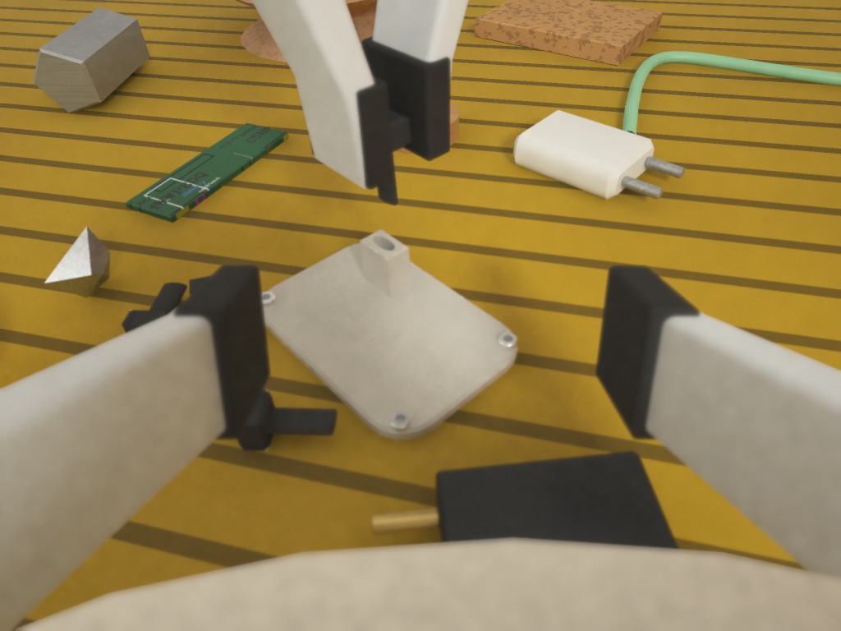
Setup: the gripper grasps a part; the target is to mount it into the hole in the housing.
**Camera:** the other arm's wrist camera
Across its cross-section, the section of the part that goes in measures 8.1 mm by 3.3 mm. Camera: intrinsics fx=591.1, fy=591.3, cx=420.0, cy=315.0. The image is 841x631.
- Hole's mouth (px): (383, 243)
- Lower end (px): (388, 200)
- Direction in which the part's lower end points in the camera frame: [0.06, 0.73, 0.69]
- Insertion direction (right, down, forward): [0.03, 0.72, 0.69]
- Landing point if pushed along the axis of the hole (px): (392, 246)
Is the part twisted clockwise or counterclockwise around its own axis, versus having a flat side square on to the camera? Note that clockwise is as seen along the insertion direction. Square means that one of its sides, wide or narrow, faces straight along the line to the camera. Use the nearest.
Counterclockwise
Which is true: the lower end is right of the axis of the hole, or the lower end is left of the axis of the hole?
Right
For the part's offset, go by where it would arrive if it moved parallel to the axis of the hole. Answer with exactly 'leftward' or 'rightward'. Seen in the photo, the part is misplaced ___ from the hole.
rightward
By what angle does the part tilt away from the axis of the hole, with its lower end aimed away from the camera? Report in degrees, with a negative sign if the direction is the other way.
-1
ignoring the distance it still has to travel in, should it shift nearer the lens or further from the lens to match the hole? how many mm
further from the lens, 2.0 mm
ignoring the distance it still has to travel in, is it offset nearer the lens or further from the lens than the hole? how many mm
nearer the lens, 2.0 mm
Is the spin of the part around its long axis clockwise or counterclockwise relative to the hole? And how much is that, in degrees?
0 deg
